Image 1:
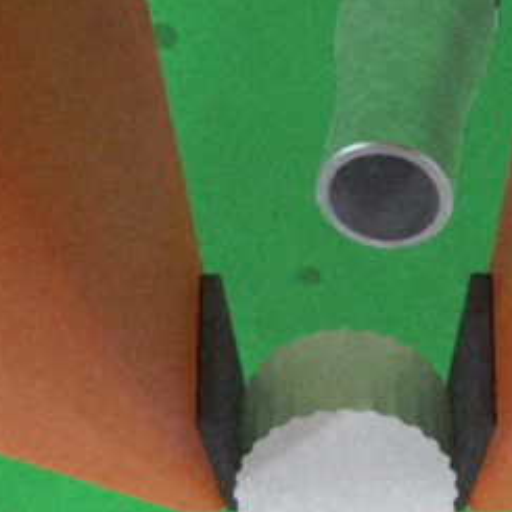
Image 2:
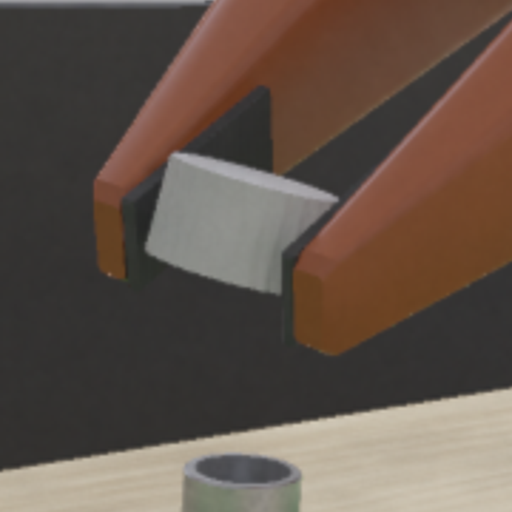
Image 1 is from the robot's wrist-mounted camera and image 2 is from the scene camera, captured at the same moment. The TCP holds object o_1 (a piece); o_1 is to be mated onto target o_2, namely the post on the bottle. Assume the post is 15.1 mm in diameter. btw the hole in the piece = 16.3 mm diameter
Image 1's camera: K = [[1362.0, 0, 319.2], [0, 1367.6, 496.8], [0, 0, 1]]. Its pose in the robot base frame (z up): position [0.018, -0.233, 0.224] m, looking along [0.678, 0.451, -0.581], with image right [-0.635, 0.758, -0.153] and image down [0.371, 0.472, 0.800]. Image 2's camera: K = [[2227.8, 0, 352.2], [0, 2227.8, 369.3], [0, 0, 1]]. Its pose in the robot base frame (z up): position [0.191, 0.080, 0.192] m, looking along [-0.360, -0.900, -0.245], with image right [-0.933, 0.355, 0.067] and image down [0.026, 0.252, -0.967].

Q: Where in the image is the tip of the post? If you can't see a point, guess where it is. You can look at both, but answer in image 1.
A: (383,198)

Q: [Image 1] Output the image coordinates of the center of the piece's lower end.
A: (345,412)

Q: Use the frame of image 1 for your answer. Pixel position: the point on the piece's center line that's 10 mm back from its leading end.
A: (345,480)

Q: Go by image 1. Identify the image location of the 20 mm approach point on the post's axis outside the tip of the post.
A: (358,332)

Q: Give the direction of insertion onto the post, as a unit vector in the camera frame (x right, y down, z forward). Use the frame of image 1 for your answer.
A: [0.15, -0.80, 0.58]

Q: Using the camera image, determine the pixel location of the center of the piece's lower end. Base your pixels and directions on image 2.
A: (230,271)

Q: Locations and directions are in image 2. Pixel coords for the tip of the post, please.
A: (243,469)

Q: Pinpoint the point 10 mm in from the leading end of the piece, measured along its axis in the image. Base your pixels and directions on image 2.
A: (251,192)

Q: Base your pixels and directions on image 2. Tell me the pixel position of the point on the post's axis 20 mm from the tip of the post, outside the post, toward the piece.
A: (251,315)

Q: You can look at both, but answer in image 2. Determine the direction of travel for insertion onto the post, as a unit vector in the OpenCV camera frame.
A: [-0.07, 0.97, 0.24]

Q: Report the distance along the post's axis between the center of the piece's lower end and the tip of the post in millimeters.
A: 26.2 mm

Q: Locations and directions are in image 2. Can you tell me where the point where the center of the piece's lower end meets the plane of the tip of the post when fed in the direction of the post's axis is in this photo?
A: (218,477)

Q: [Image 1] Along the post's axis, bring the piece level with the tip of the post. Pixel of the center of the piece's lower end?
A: (378,233)

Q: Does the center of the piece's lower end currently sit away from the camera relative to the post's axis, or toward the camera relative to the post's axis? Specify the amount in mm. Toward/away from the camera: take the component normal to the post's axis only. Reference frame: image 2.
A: Toward, 4.2 mm

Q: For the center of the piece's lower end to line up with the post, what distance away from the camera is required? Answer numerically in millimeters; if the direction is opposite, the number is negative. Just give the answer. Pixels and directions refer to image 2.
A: 4.2

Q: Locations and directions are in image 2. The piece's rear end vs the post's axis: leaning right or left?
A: Right

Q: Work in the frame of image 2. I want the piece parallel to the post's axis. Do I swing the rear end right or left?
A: Left

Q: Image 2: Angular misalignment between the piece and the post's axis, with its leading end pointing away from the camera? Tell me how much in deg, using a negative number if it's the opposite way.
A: -4.5

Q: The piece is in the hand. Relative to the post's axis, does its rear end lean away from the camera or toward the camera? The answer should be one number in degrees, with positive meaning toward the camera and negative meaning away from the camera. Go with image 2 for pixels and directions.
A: -4.5
